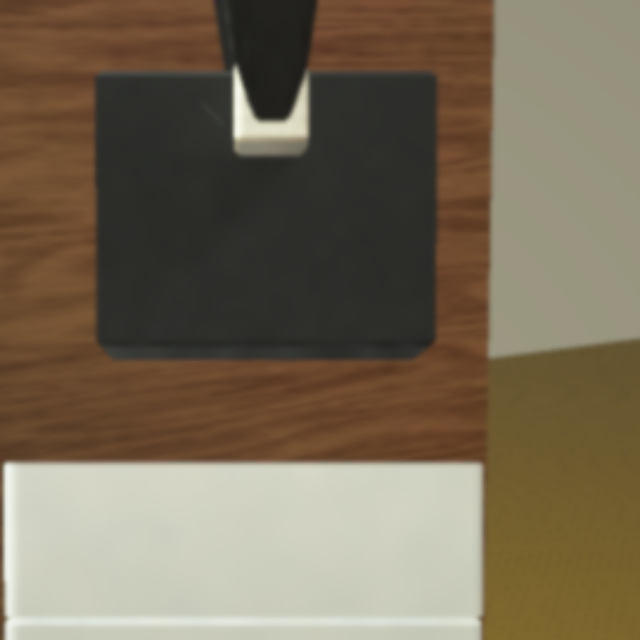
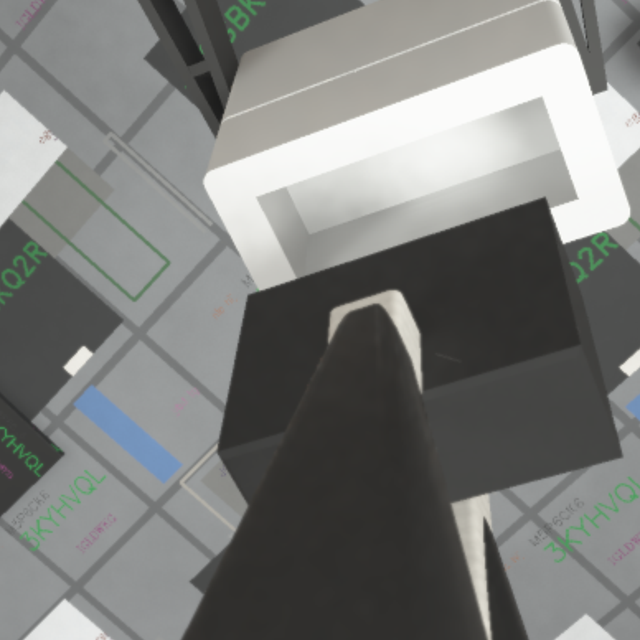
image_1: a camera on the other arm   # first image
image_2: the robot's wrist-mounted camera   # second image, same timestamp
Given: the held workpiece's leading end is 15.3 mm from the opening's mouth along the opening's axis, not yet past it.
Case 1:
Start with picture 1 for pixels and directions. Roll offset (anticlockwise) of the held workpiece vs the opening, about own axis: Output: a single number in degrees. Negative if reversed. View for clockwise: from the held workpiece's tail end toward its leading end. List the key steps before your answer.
Across its leading end, its midline runs from (107, 353) to (420, 353)
Matched to the opening, that would run from (107, 353) to (420, 353)
So it's rolled about 0°
Answer: 0
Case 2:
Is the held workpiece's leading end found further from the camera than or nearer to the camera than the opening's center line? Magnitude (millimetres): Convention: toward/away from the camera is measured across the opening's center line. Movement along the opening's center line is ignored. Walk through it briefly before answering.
Picture 1: leading end at (264, 353), opening at (242, 467)
Picture 2: leading end at (412, 292), opening at (415, 198)
Let g be the gap along the axis, d the offset away from picture 1's camera, and s the offset to the right in picture 1
s ≈ 2.9 mm
In picture 1 it looks 15.1 mm out along the axis: 1.0 g - 0.03 d = 15.1
In picture 2 it looks 13.2 mm out along the axis: 0.47 g + 0.84 d + 0.27 s = 13.2
Solving: g = 15.3 mm, d = 6.2 mm
Answer: Further, 6.2 mm
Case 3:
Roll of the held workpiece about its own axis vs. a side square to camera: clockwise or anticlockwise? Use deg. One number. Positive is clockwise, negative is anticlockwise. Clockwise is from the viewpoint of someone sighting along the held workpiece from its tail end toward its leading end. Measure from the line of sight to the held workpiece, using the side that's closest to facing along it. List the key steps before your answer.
Across its leading end, its midline runs from (107, 353) to (420, 353)
Square to the camera, that would run from (108, 354) to (421, 353)
So it's rolled about 1° anticlockwise
Answer: -1
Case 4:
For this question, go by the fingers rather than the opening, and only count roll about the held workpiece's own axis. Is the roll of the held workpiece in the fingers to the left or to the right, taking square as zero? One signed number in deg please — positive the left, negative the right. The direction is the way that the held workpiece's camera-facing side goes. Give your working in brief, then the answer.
Across its leading end, its midline runs from (107, 353) to (420, 353)
Square in the fingers, that would run from (107, 353) to (420, 353)
So it's rolled about 0°
Answer: 0
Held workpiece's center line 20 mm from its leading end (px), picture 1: (264, 203)
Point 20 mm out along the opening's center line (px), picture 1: (242, 312)
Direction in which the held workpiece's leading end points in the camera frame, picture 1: [0.00, 1.00, 0.03]
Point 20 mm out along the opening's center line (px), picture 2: (418, 268)
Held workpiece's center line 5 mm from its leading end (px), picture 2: (413, 312)
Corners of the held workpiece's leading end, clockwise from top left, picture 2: (255, 294), (541, 200), (574, 290), (297, 375)
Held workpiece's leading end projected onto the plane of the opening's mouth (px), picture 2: (411, 237)
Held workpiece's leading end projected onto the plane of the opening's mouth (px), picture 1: (264, 468)
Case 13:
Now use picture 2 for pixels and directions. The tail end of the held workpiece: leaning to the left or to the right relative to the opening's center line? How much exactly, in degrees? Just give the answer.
0°
